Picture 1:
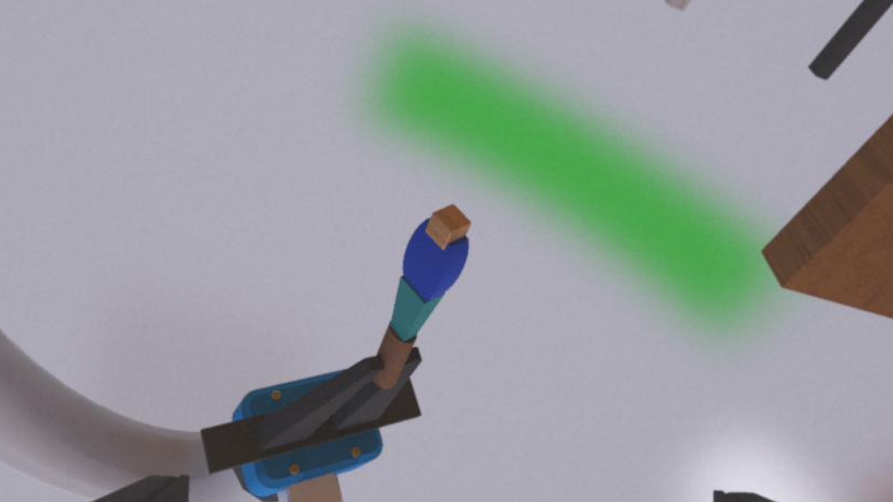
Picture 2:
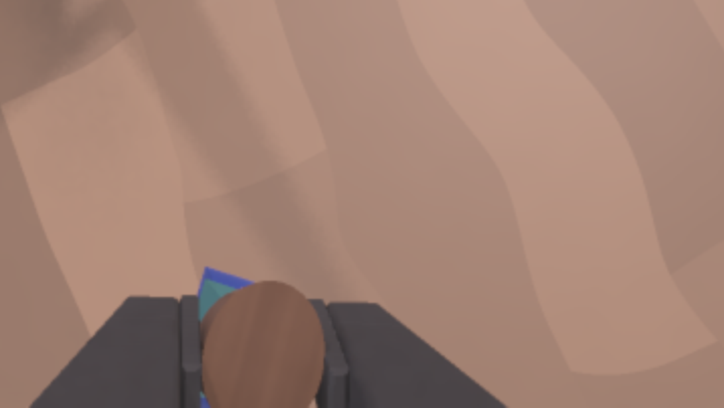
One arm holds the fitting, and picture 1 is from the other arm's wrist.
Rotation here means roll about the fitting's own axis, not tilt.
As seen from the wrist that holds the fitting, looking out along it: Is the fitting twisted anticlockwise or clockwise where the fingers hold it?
clockwise

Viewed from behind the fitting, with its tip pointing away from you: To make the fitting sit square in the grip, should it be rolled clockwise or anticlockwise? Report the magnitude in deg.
anticlockwise, 16°

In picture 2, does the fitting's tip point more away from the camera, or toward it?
away
